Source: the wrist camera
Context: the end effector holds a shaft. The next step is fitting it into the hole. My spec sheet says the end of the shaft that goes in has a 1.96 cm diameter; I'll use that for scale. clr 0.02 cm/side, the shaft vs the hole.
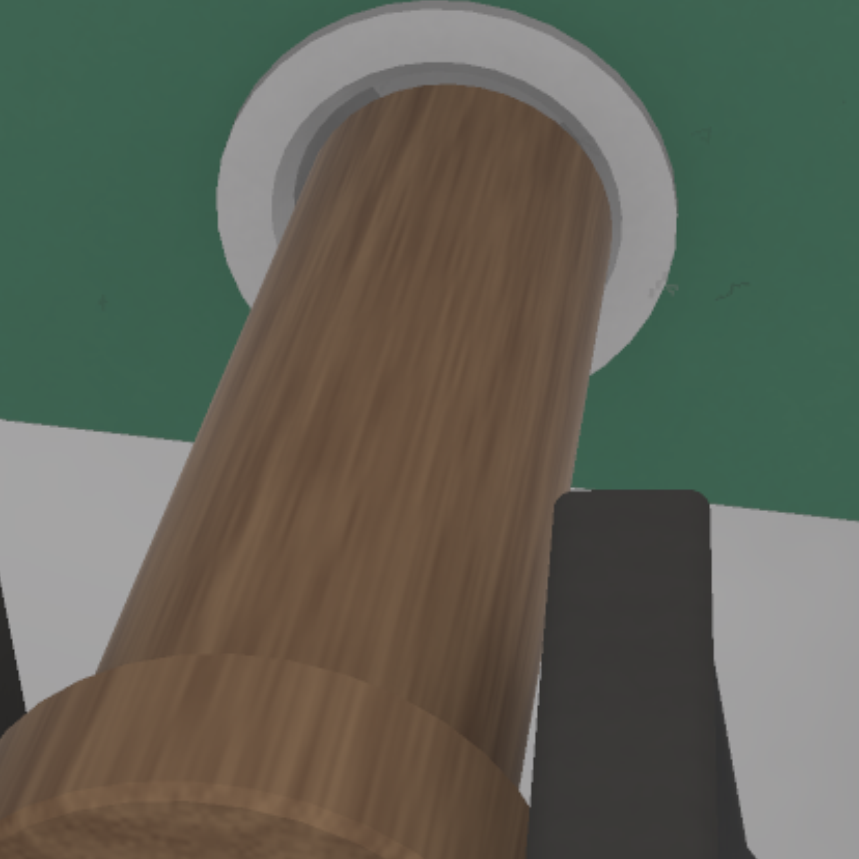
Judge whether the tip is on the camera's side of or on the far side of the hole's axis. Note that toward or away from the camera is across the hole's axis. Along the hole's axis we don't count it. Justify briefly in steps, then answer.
Tip at (457, 224), hole at (446, 221)
Gap along the axis ≈ 1.9 mm
Pushed straight in, it lands at (460, 210)
Its miss has a component of 13.6 px towards the camera
Scale that way ≈ 13.65 px/mm
Offset = 13.6 / 13.65 = 1.0 mm
=> camera's side
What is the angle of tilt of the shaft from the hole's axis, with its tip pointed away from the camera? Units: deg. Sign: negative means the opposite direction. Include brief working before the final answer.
If it were straight, the shaft would be seen about 29° from end-on
It's seen about 30° from end-on
Its back end leans 30 - 29 = 1° away from the camera, so its tip points towards the camera
=> -1
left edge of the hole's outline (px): (292, 194)
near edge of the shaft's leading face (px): (482, 88)
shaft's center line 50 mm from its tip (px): (295, 776)
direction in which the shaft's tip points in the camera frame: [0.08, -0.50, 0.86]
